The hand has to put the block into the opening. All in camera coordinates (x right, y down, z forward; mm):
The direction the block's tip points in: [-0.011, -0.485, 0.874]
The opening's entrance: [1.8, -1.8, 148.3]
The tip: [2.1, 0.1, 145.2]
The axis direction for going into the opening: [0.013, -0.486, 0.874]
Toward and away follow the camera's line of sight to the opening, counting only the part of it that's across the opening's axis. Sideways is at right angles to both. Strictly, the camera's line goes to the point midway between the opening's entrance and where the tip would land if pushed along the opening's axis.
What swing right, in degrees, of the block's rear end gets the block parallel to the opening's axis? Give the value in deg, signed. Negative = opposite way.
-1

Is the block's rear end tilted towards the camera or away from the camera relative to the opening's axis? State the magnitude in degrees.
0 degrees

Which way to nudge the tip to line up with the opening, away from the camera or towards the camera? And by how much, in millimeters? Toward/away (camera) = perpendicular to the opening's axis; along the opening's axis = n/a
0 mm
